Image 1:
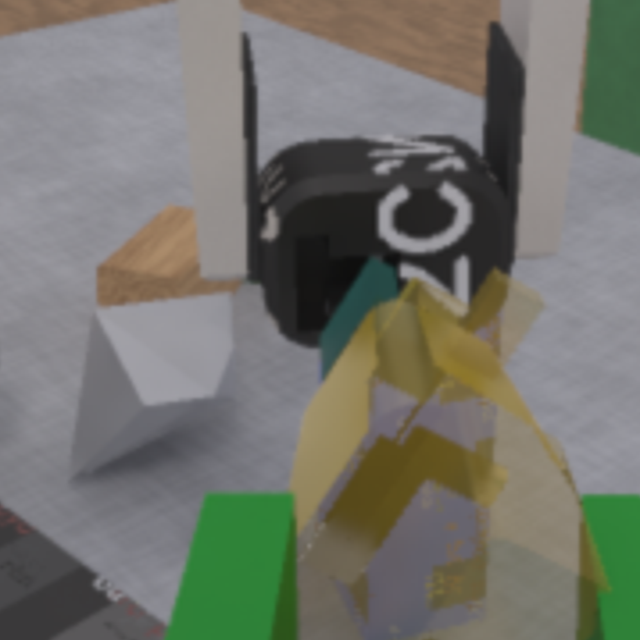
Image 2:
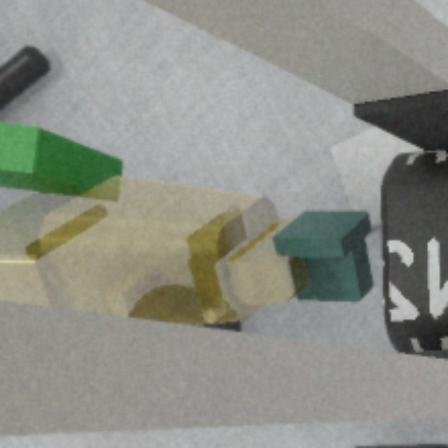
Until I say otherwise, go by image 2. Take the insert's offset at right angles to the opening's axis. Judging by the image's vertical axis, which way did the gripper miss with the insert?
Down

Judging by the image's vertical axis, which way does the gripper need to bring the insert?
Up

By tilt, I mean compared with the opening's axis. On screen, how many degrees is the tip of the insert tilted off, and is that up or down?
5°, down

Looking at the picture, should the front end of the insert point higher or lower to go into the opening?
higher
